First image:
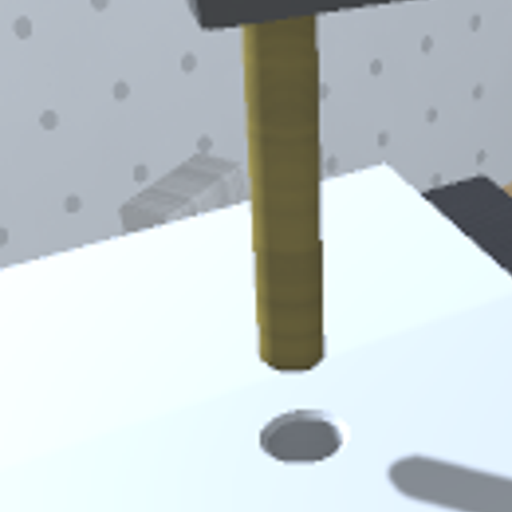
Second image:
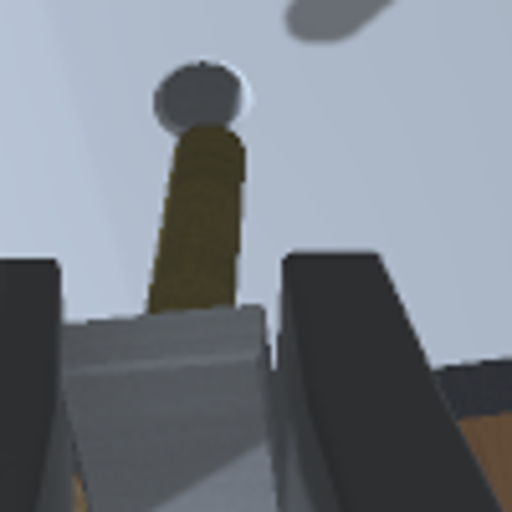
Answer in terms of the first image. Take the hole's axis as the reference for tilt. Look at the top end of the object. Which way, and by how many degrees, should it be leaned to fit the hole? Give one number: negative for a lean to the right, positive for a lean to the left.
+7°

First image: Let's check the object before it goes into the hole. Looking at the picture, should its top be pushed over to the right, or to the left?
Left

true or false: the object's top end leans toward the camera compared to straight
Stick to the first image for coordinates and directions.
false

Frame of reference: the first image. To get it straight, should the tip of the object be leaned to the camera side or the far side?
Lean it 8° to the far side.

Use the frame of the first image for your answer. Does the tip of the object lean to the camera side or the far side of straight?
It leans to the camera side, by 8°.
